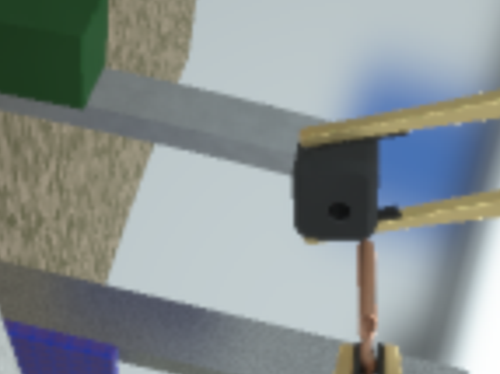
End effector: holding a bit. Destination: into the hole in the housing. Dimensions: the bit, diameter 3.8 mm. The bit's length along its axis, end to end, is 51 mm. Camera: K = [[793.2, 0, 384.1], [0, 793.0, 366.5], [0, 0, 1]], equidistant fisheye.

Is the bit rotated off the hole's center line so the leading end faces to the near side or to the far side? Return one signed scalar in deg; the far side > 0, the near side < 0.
-2.0

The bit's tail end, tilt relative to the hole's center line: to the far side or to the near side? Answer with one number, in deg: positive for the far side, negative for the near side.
2.0

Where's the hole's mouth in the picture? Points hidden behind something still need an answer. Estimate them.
(339,212)

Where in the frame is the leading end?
(365,245)

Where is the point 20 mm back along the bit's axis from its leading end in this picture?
(367,311)

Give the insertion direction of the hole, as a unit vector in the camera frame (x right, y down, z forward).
[0.02, -0.74, 0.67]

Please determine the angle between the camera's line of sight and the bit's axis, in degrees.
41.0 degrees

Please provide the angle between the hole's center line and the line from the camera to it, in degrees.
36.6 degrees

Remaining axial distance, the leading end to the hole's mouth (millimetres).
12.0 mm

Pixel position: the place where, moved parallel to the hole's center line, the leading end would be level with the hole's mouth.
(367,212)

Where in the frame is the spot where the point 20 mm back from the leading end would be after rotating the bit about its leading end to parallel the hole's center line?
(362,308)
